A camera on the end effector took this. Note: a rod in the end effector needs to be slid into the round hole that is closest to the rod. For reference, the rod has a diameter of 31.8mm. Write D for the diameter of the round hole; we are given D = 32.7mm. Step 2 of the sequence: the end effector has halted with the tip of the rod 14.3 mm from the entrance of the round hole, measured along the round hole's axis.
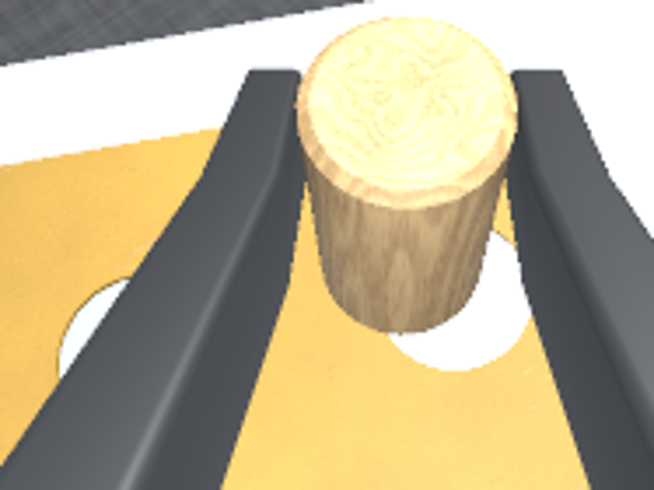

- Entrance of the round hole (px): (454, 291)
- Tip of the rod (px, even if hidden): (401, 259)
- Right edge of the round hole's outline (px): (530, 278)
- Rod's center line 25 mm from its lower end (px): (403, 208)
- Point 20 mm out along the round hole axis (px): (450, 257)
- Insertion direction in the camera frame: [0.08, 0.49, 0.87]
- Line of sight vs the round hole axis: 19°
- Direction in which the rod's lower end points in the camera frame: [-0.02, 0.49, 0.87]
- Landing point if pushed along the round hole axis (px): (407, 283)
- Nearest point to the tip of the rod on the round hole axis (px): (451, 267)
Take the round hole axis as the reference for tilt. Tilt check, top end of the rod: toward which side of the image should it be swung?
Left
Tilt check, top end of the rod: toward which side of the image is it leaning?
Right
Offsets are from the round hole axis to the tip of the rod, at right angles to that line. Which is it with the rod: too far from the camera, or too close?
Too far from the camera, 3.5 mm.
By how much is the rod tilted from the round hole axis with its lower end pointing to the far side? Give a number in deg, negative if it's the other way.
1
